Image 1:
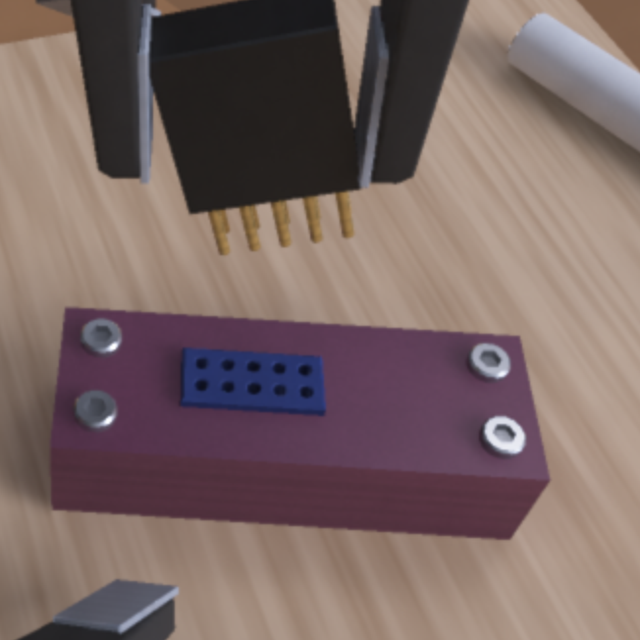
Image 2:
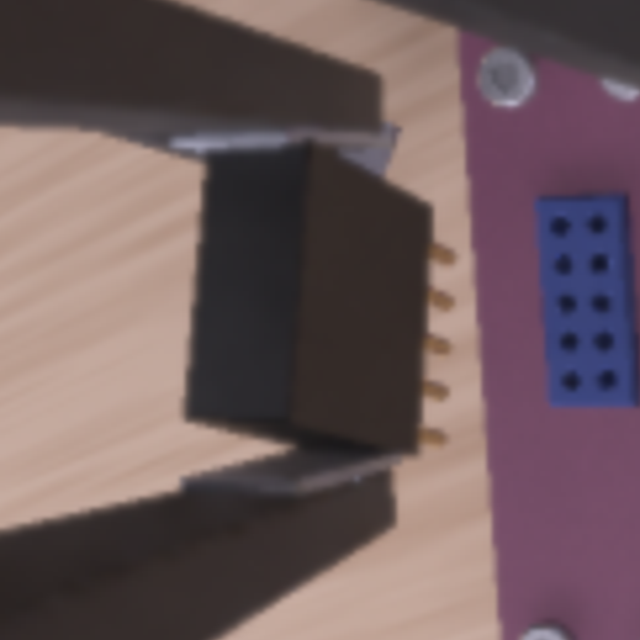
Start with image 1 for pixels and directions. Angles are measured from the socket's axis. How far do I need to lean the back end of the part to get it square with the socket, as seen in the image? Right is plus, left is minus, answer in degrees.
18°

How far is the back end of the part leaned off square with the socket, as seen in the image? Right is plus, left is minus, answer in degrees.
-18°

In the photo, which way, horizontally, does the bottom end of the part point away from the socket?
Right

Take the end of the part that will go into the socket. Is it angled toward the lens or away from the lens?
Toward the lens

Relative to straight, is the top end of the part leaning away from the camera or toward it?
It leans 2 degrees away from the camera.

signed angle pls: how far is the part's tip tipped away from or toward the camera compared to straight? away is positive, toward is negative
-2°
